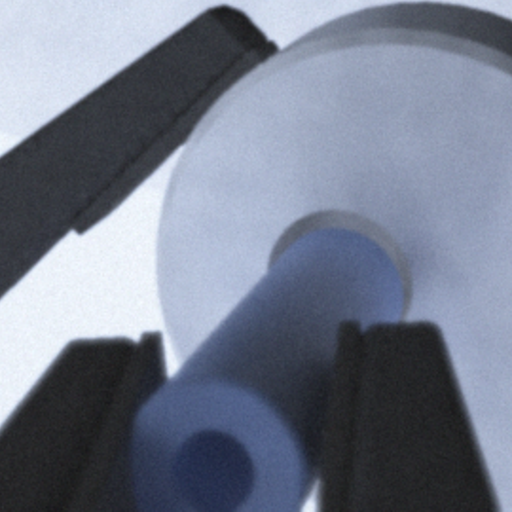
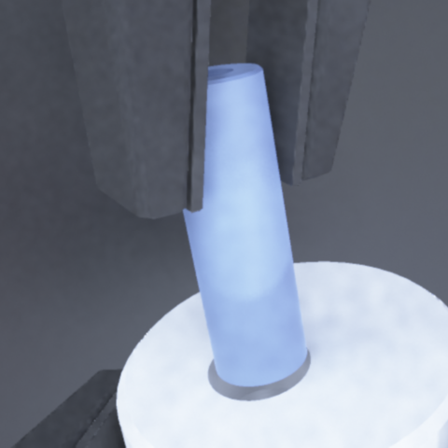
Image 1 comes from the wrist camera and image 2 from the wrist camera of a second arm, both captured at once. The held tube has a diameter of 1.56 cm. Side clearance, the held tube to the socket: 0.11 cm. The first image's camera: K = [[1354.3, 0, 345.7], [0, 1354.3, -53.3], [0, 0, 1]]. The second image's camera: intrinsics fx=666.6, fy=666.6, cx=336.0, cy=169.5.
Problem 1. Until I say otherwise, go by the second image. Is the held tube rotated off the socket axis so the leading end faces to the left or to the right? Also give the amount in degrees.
right, 1°

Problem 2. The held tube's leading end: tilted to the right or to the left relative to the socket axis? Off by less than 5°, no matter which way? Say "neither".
neither

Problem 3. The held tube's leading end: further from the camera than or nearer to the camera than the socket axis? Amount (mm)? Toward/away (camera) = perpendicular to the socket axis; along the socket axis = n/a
nearer, 0.5 mm

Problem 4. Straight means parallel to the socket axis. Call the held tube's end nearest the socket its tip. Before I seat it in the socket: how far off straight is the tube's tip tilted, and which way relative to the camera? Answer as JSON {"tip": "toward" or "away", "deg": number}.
{"tip": "toward", "deg": 5}

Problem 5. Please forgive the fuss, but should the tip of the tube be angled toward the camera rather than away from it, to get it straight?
No
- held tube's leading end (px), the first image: x=337, y=293
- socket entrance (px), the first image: x=338, y=282
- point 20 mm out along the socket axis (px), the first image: x=294, y=352
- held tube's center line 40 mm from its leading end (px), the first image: x=244, y=428
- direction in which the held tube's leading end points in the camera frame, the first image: [0.20, -0.05, 0.98]
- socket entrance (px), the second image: x=259, y=364
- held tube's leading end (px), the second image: x=261, y=357
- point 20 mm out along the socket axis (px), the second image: x=242, y=263
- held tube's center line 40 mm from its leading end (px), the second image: x=220, y=131
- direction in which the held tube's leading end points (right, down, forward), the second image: [0.12, 0.94, 0.30]
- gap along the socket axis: 1.7 mm
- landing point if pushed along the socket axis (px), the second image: x=263, y=365
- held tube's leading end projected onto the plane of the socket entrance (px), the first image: x=340, y=288

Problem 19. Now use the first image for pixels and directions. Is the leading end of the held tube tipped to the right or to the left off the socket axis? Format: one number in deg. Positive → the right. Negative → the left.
-1
